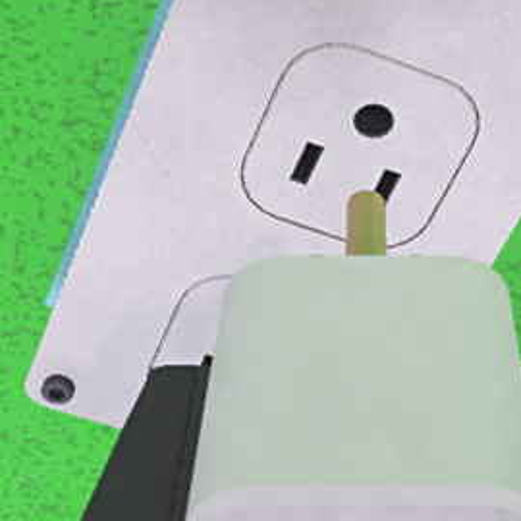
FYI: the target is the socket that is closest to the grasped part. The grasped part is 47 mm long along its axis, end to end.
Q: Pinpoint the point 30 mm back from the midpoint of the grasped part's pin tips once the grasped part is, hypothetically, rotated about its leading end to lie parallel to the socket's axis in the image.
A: (365, 440)
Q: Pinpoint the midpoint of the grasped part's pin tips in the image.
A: (366, 240)
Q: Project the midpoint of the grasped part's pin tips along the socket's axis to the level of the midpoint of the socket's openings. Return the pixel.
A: (366, 125)
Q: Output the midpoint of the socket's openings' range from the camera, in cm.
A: 15.9 cm
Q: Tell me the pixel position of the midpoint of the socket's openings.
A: (358, 151)
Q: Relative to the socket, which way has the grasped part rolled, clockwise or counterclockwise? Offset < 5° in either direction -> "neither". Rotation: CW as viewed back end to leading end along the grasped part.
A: counterclockwise
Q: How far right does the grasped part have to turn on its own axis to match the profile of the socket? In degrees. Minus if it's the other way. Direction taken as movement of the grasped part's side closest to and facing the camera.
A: +23.0
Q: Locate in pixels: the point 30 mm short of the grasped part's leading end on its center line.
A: (366, 441)
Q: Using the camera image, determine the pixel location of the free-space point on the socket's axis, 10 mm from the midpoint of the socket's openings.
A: (358, 192)
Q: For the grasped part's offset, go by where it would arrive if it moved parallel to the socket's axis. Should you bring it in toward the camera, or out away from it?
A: Out away from it
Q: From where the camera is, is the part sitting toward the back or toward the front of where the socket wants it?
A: front
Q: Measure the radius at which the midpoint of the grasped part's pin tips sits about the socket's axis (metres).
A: 0.0047 m
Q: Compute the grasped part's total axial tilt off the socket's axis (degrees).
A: 0.2°
